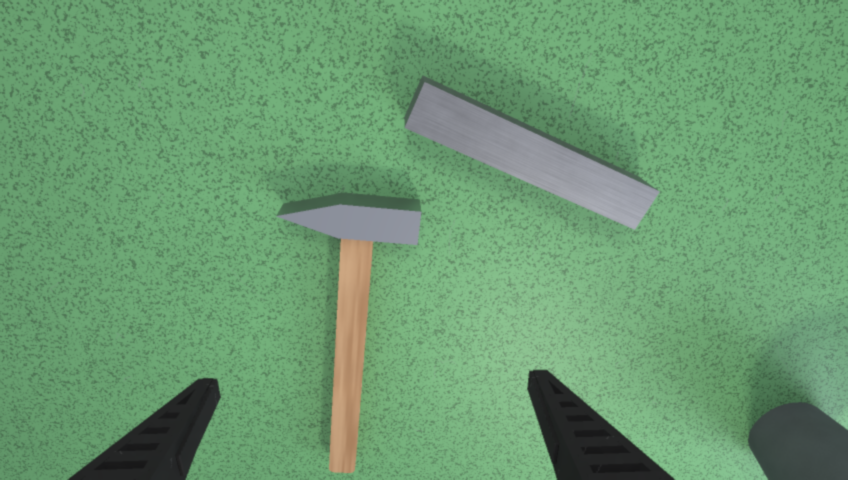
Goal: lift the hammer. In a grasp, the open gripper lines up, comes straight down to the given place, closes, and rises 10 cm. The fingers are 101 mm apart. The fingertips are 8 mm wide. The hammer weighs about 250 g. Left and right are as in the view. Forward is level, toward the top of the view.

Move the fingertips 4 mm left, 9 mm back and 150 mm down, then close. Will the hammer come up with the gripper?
Yes
